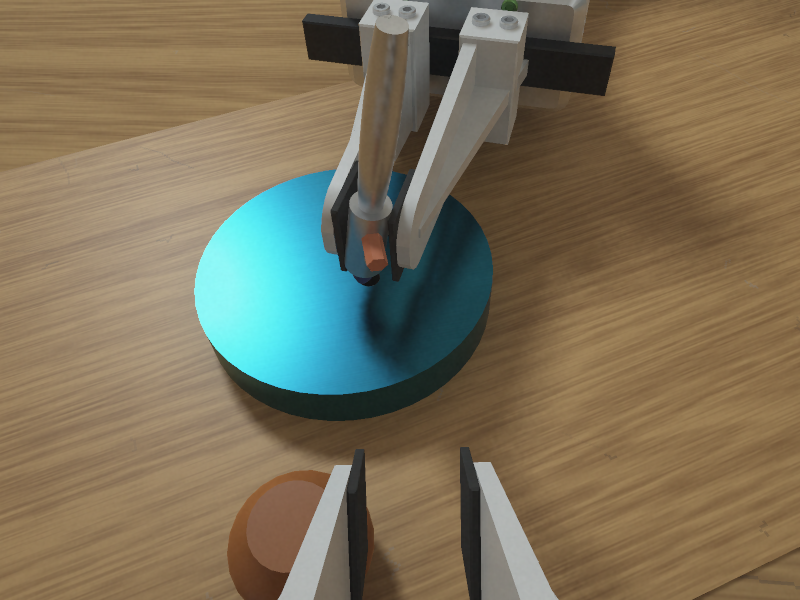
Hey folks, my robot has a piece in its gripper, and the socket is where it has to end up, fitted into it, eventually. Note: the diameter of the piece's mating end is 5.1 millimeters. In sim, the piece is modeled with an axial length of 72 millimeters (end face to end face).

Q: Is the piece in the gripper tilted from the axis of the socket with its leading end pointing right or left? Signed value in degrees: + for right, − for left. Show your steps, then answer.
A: Leading end at [362, 279]
50 mm back along its center line: [379, 129]
If it were straight, that would be at [339, 118]
The difference has a component of 38.2 px right
At about 5.03 px/mm, that's 38.2 / 5.03 = 7.6 mm
Its top leans asin(7.6 / 50) = 9° that way, so its leading end points left
Final answer: -9
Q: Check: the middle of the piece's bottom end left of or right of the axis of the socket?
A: Left
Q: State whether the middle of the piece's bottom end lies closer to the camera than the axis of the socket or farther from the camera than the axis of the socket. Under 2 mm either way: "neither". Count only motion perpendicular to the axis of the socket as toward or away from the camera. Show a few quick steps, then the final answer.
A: Leading end at [362, 279], socket at [369, 277]
Gap along the axis ≈ 6.8 mm
Pushed straight in, it lands at [364, 296]
Its miss has a component of 17.5 px closer to the camera
Scale that way ≈ 2.8 px/mm
Offset = 17.5 / 2.8 = 6.2 mm
Final answer: Closer
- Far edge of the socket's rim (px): [368, 270]
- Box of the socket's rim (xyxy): [358, 269, 379, 285]
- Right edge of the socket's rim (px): [379, 276]
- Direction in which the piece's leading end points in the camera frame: [-0.12, 0.57, 0.82]
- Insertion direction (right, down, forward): [0.04, 0.62, 0.78]
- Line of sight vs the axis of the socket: 41°
